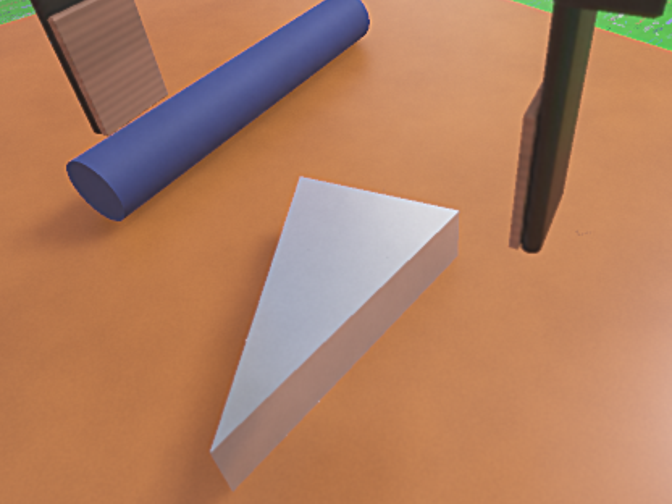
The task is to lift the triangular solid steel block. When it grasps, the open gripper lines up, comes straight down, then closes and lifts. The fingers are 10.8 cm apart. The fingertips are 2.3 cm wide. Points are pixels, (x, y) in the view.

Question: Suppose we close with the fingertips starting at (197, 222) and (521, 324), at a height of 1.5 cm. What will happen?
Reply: It's held firmly, and lifts cleanly.
